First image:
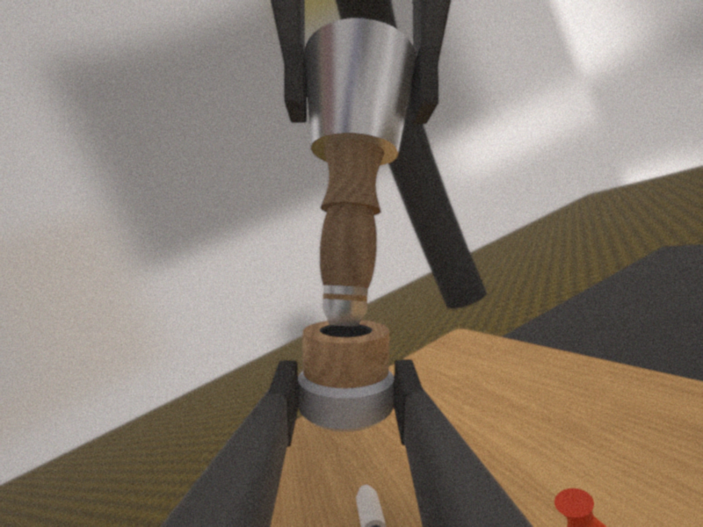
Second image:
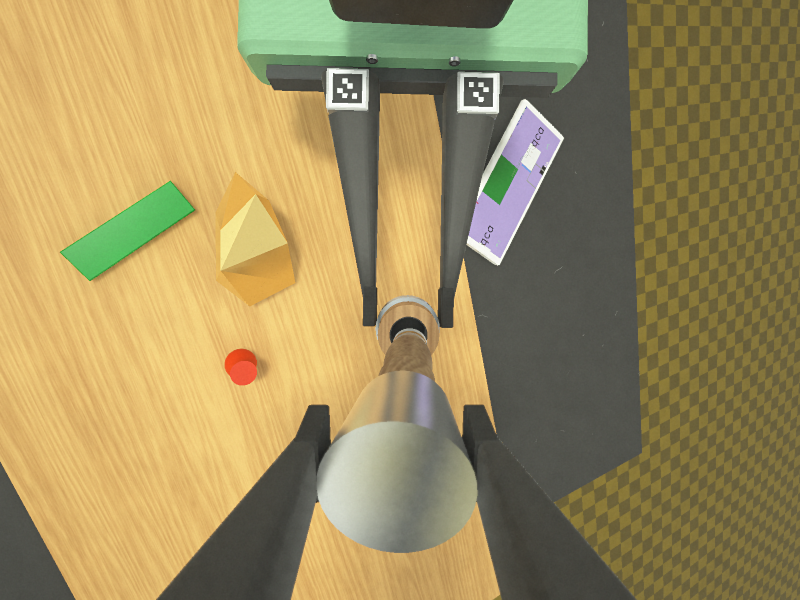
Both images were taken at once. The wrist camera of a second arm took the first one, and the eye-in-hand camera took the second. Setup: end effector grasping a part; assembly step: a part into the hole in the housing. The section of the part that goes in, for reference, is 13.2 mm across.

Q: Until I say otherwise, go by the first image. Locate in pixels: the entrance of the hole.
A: (346, 329)
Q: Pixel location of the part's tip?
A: (343, 325)
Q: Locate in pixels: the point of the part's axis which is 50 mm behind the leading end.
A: (353, 159)
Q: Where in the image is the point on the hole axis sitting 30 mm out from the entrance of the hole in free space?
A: (345, 225)
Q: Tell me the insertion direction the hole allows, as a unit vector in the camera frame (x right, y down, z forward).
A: [0.00, 1.00, 0.10]
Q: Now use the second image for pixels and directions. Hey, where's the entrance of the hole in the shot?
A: (408, 335)
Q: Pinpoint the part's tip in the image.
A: (410, 339)
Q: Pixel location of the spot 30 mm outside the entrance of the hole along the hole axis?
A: (411, 353)
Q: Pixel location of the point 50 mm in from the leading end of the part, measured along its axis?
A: (403, 408)
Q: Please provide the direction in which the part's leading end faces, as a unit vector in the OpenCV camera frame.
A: [0.05, -0.31, 0.95]
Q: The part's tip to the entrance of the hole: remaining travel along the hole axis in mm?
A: 1.0 mm
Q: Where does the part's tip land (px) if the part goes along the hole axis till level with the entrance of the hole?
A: (410, 338)
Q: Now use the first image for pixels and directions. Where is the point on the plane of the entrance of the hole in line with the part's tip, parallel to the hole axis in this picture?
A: (343, 328)
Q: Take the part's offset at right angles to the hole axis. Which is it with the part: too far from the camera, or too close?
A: Too far from the camera, 1.4 mm.
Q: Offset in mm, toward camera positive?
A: -1.4 mm
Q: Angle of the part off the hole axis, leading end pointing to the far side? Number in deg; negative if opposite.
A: -11
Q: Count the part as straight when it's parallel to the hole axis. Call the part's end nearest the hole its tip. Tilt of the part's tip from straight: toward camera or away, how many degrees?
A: Toward, 11°
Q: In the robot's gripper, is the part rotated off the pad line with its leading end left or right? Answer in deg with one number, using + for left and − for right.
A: +4
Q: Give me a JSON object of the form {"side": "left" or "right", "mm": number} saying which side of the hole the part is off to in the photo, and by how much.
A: {"side": "left", "mm": 0.7}
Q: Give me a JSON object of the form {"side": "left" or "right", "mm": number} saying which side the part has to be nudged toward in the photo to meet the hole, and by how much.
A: {"side": "right", "mm": 0.7}
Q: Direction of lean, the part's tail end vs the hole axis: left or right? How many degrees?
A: Right, 4°
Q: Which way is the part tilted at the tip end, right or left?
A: Left
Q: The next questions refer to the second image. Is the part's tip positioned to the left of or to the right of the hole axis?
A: Right
